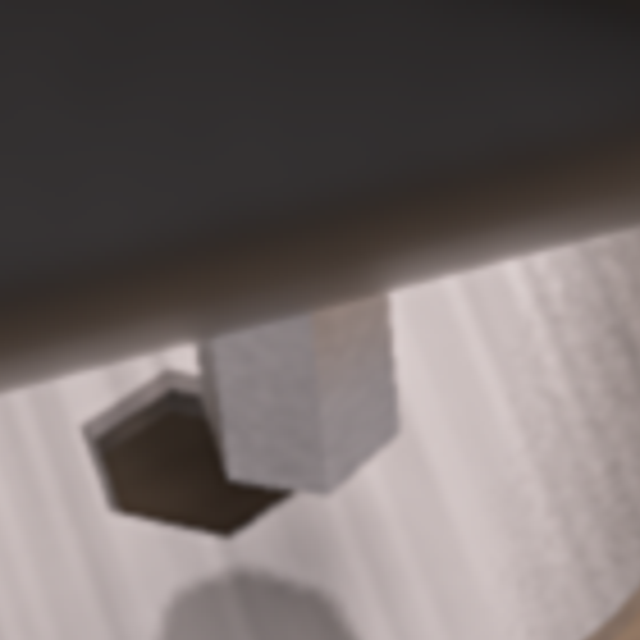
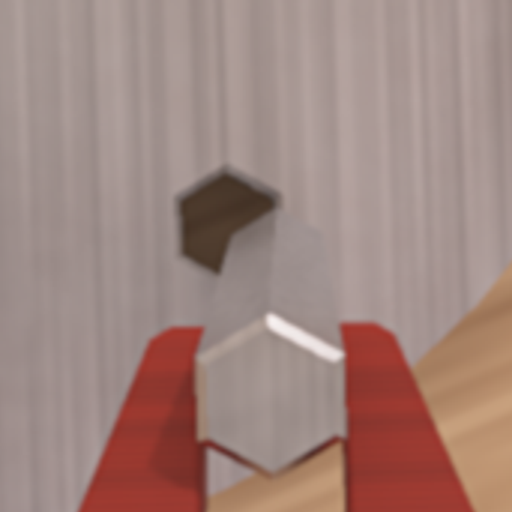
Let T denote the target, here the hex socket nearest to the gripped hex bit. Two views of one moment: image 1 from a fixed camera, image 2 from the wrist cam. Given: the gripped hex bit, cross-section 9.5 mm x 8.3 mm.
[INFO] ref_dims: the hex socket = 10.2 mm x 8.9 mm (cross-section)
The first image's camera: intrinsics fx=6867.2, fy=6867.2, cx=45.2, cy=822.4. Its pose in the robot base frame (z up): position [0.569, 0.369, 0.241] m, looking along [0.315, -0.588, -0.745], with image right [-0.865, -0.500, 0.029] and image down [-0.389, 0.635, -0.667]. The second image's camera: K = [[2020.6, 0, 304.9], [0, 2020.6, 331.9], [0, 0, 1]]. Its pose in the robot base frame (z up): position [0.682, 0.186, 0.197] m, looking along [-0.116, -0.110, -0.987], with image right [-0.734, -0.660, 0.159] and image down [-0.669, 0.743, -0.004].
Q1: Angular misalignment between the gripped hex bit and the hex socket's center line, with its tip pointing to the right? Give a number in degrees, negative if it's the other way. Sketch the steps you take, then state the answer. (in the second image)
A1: Tip at (278, 259)
50 mm back along its center line: (274, 342)
If it were straight, that would be at (388, 229)
The difference has a component of 112.0 px to the left
At about 14.87 px/mm, that's 112.0 / 14.87 = 7.5 mm
Its back end leans asin(7.5 / 50) = 9° that way, so its tip points to the right
Answer: 9
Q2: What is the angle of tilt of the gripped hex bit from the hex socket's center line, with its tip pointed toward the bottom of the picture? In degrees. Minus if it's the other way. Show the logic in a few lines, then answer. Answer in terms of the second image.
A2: Tip at (278, 259)
50 mm back along its center line: (274, 342)
If it were straight, that would be at (388, 229)
The difference has a component of 112.1 px toward the bottom of the picture
At about 15.09 px/mm, that's 112.1 / 15.09 = 7.4 mm
Its back end leans asin(7.4 / 50) = 9° that way, so its tip points toward the top of the picture
Answer: -9
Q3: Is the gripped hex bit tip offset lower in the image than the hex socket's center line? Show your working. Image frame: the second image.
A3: Tip at (278, 259), hex socket at (229, 226)
Gap along the axis ≈ 4.5 mm
Pushed straight in, it lands at (271, 261)
Its miss has a component of 35.2 px toward the bottom of the picture
Scale that way ≈ 10.78 px/mm
Offset = 35.2 / 10.78 = 3.3 mm
Answer: yes
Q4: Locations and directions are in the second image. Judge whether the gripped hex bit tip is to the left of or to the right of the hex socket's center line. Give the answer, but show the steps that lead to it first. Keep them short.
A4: Tip at (278, 259), hex socket at (229, 226)
Gap along the axis ≈ 4.5 mm
Pushed straight in, it lands at (271, 261)
Its miss has a component of 42.3 px to the right
Scale that way ≈ 10.69 px/mm
Offset = 42.3 / 10.69 = 4.0 mm
Answer: right
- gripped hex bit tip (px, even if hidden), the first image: (301, 422)
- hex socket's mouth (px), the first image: (198, 453)
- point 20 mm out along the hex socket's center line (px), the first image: (218, 139)
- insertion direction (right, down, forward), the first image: [-0.03, 0.67, 0.74]
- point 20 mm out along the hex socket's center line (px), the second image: (258, 212)
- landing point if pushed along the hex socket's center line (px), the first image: (296, 490)
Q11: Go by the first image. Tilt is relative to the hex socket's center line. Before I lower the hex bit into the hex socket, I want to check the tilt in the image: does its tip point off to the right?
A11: Yes
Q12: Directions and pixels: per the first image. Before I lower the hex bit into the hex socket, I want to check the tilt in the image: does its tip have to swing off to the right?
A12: No
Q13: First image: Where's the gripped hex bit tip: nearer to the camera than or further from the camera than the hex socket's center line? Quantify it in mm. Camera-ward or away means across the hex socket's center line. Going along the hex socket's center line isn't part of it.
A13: nearer, 2.0 mm
